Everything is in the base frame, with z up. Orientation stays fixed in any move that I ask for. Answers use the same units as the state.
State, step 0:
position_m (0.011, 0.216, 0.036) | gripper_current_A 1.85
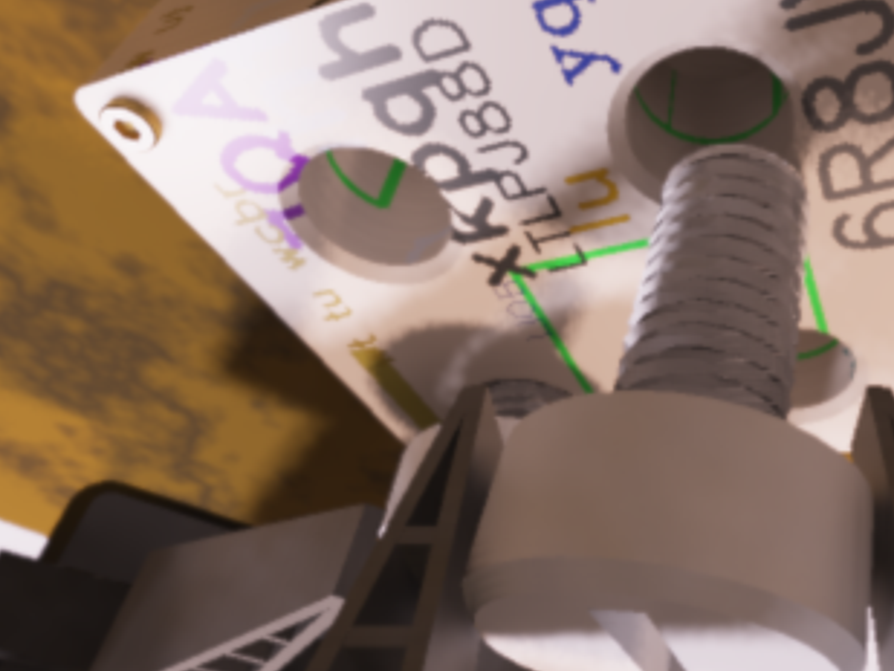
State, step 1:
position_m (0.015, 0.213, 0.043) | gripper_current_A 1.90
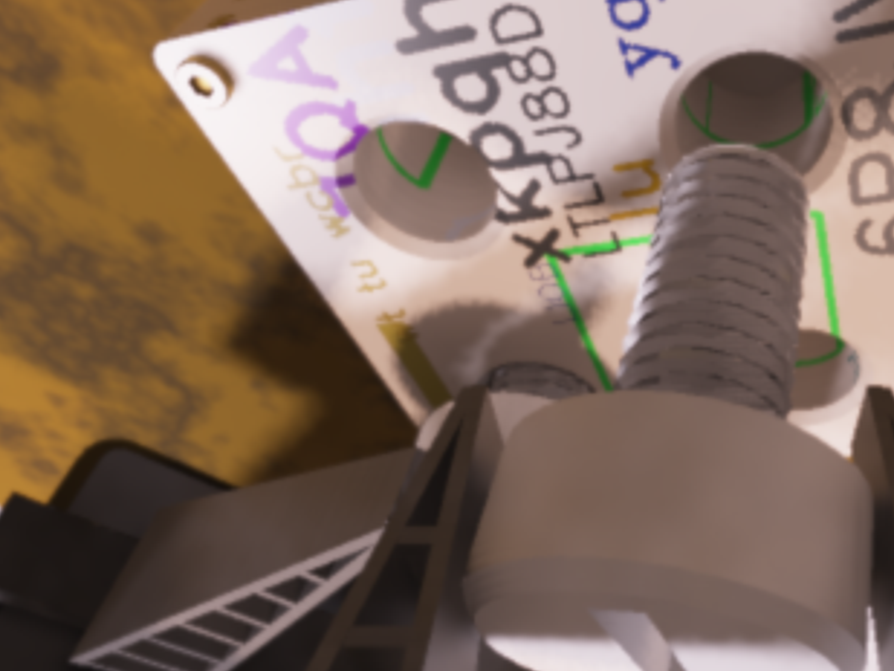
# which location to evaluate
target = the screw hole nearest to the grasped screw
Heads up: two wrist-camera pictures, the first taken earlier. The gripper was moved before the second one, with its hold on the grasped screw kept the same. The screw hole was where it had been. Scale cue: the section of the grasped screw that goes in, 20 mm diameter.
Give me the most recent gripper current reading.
1.90 A
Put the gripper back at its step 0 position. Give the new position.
(0.011, 0.216, 0.036)
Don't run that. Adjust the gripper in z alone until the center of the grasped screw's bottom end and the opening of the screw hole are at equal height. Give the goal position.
(0.015, 0.213, 0.034)
